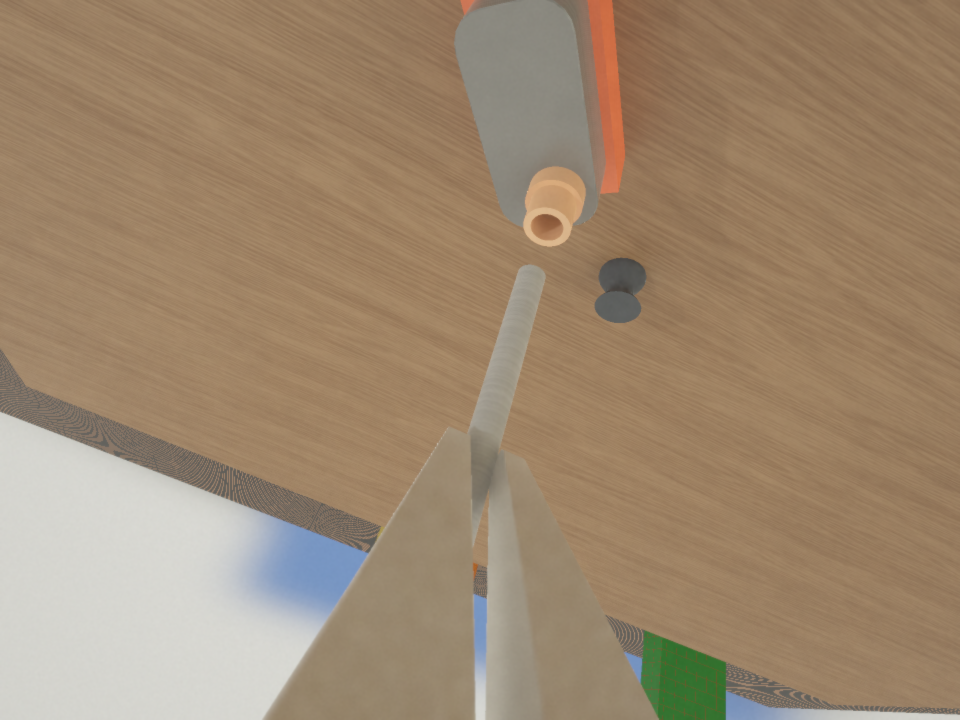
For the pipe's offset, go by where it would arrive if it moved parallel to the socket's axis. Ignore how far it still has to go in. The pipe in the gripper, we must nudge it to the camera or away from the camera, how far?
Away from the camera, 2.8 mm.
